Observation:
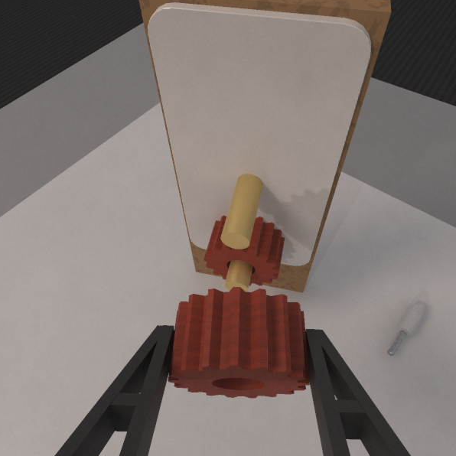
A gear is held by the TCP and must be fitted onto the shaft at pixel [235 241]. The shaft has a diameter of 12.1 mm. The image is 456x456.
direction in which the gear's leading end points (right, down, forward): [0.03, -0.80, 0.60]
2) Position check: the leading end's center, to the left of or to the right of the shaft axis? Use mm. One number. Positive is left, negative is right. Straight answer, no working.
-7.8
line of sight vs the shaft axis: 59.1°
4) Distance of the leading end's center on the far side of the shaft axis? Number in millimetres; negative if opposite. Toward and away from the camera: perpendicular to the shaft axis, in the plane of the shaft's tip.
-15.7
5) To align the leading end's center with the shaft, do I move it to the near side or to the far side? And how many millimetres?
far side, 15.7 mm
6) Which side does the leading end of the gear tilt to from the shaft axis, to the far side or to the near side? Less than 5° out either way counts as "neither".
neither
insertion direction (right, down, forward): [0.21, -0.78, 0.59]
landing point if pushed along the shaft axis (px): (259, 224)
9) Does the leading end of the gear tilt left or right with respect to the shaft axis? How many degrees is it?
left, 10.6°
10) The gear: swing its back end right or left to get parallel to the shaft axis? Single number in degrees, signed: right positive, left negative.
-10.6
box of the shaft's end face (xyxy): [220, 232, 249, 249]
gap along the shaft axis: 35.2 mm
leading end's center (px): (240, 314)
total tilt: 10.6°
